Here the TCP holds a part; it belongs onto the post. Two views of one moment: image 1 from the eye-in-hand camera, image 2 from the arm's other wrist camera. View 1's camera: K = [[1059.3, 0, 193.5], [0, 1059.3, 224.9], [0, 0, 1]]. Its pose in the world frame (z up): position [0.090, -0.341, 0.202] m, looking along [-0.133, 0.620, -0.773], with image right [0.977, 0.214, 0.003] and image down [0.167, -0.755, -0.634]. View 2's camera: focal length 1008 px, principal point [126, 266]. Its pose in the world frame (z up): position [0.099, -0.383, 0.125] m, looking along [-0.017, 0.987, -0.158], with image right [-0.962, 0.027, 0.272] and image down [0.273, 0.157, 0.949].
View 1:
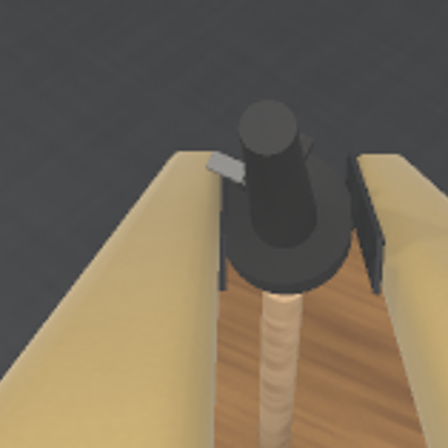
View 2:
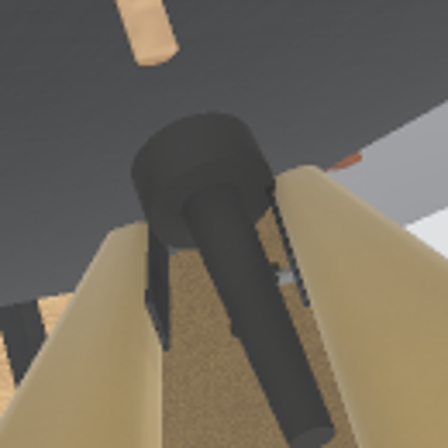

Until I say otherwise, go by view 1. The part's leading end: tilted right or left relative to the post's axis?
Right
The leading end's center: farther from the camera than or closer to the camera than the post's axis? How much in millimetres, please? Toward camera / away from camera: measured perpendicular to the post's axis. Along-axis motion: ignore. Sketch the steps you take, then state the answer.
View 1: leading end at [286, 231], post at [283, 284]
View 2: leading end at [192, 159], post at [157, 54]
Let g be the gap along the axis, d the offset away from view 1's camera, and s the offset to the right in view 1
s ≈ 0.1 mm
In view 1 it looks 7.0 mm out along the axis: 0.52 g + 0.85 d = 7.0
In view 2 it looks 14.6 mm out along the axis: 0.91 g + 0.42 d = 14.6
Solving: g = 17.1 mm, d = -2.2 mm
So: Closer, 2.2 mm
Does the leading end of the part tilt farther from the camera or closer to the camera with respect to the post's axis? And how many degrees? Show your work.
Leading end at [286, 231]
30 mm back along its center line: [275, 167]
If it were straight, that would be at [296, 76]
The difference has a component of 78.8 px closer to the camera
At about 7.12 px/mm, that's 78.8 / 7.12 = 11.1 mm
Its tail end leans asin(11.1 / 30) = 22° that way, so its leading end points farther from the camera
So: Farther, 22°
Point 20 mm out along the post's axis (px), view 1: [288, 204]
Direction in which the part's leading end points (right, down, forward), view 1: [0.13, 0.23, 0.97]
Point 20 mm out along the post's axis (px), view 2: [201, 183]
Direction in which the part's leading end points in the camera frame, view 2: [-0.26, -0.77, 0.59]
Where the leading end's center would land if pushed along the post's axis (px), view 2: [154, 48]
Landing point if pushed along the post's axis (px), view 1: [282, 297]
